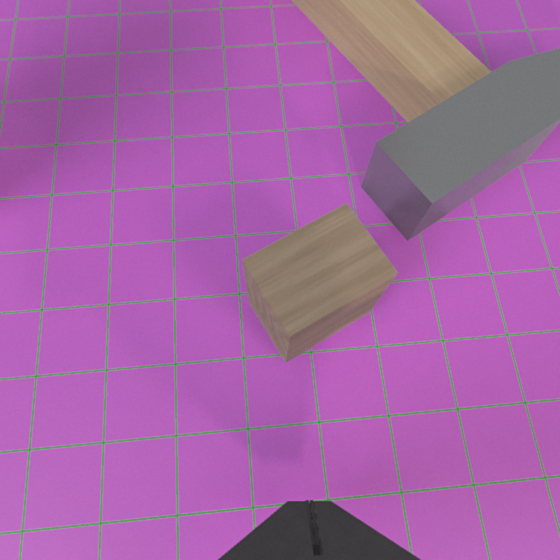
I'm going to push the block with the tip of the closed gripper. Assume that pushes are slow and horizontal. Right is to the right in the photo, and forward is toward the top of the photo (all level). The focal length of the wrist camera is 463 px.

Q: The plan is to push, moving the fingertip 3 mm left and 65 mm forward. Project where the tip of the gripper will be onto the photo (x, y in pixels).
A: [295, 293]

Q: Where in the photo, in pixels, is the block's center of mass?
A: [313, 289]

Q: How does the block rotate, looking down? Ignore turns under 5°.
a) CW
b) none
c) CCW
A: a
